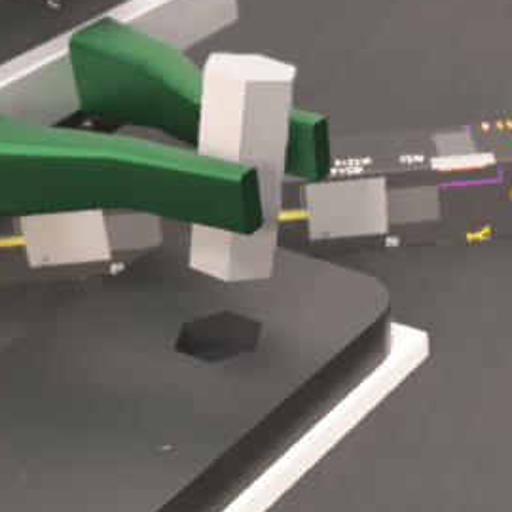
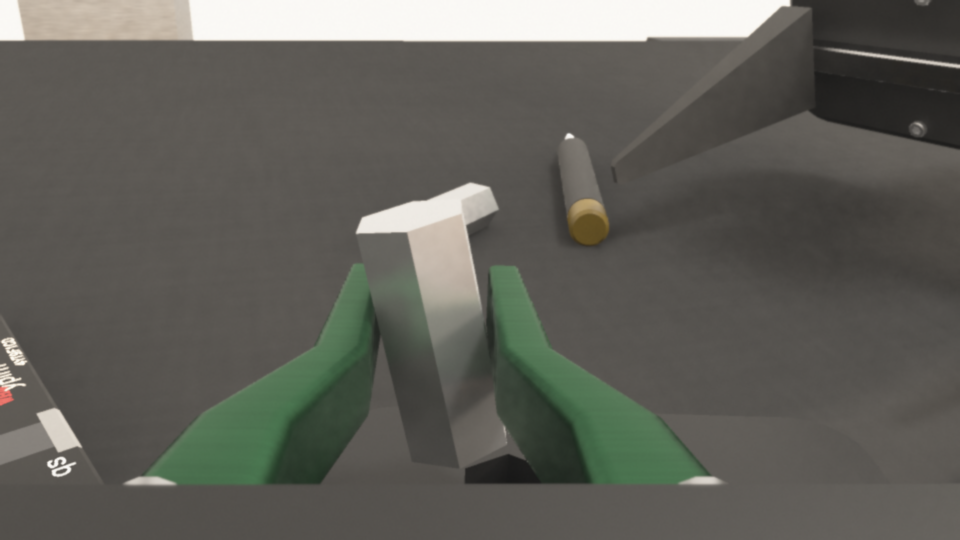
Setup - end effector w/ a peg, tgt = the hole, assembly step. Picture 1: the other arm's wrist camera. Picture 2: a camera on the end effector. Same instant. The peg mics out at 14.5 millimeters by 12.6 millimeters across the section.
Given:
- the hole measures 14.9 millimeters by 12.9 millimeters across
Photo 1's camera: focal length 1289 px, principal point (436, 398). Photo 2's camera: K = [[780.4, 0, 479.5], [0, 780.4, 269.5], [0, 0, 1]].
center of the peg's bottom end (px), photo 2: (459, 438)

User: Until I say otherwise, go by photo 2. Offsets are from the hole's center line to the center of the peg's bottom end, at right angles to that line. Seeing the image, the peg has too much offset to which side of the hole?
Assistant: The left

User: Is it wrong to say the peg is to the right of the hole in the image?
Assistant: Yes
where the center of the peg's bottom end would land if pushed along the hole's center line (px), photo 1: (239, 310)

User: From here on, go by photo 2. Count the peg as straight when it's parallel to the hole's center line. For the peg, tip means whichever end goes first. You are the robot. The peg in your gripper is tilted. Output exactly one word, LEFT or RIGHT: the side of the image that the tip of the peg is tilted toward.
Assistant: RIGHT
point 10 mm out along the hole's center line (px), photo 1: (210, 282)

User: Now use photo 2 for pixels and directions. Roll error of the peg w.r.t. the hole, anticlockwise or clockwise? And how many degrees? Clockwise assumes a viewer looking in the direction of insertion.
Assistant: anticlockwise, 2.4°
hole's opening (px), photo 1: (218, 336)
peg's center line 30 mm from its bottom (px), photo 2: (412, 226)
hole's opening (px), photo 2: (510, 486)
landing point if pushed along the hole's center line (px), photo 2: (457, 493)
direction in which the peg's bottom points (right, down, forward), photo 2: [0.18, 0.93, 0.32]
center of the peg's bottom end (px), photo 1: (232, 262)
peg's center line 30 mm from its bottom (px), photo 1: (250, 76)

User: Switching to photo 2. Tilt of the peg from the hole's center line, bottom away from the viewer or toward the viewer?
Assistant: toward

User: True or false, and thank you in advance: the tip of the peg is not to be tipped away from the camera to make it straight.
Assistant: False
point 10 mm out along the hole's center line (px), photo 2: (514, 426)

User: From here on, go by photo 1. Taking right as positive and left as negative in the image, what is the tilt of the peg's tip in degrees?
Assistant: -12.1°

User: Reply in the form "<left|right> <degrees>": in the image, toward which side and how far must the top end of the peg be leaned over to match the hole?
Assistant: left 12.1

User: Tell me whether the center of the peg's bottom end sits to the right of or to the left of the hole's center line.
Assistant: right

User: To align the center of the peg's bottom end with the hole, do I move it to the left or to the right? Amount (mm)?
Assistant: left, 3.8 mm

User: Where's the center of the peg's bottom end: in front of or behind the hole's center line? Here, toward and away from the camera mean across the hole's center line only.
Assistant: behind

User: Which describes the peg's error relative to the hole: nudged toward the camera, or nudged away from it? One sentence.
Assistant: It's nudged away from the camera.
